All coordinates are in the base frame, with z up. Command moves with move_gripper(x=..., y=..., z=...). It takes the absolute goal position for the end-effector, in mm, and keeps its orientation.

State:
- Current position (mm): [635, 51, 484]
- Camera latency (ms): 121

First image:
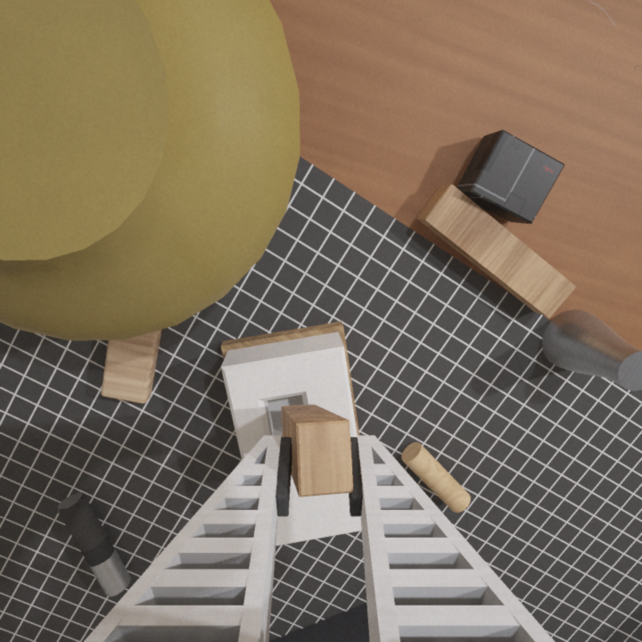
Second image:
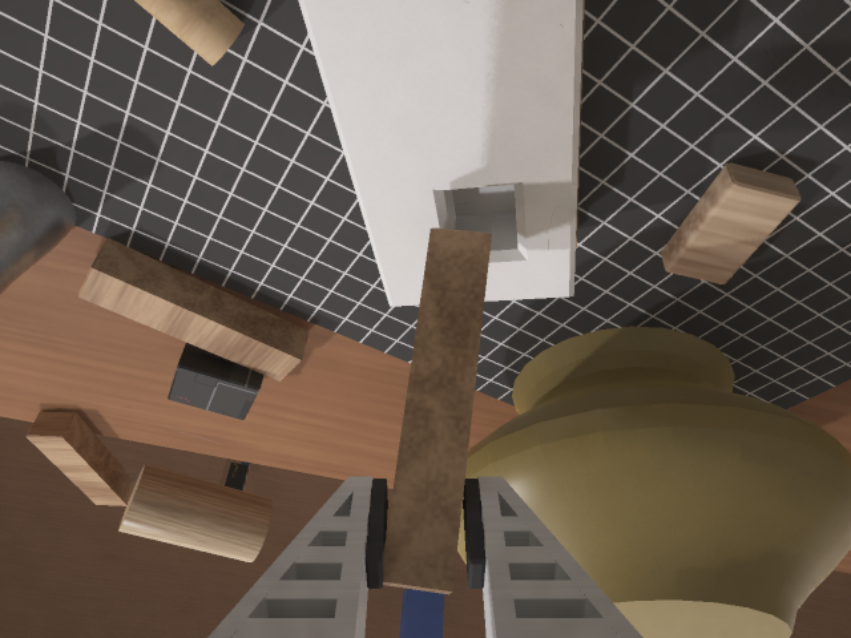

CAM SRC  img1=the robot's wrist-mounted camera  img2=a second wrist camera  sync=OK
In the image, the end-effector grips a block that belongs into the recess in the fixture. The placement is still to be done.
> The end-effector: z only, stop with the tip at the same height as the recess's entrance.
move_gripper(x=635, y=51, z=479)
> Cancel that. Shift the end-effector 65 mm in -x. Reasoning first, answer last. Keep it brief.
Now at [635, 51, 484]
Move by [-65, 0, 0]
x: 635 - 65 = 570
y: 51 + 0 = 51
z: 484 + 0 = 484
Final answer: move_gripper(x=570, y=51, z=484)
